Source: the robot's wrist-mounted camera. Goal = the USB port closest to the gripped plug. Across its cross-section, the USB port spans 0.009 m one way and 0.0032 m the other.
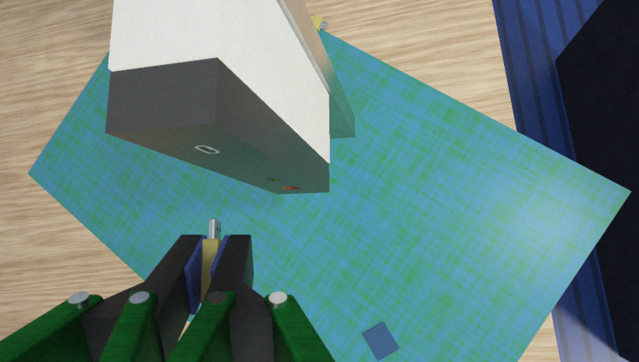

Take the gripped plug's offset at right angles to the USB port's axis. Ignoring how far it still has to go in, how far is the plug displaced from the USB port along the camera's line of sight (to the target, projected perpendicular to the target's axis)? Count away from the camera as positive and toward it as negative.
+5.9 mm
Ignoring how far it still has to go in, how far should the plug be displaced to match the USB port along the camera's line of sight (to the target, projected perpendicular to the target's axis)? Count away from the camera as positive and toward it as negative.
-5.9 mm
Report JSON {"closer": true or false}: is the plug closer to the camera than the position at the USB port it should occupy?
{"closer": false}
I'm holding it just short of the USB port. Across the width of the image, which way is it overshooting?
To the right.
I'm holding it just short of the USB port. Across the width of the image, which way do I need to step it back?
To the left.
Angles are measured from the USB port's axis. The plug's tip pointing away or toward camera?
away
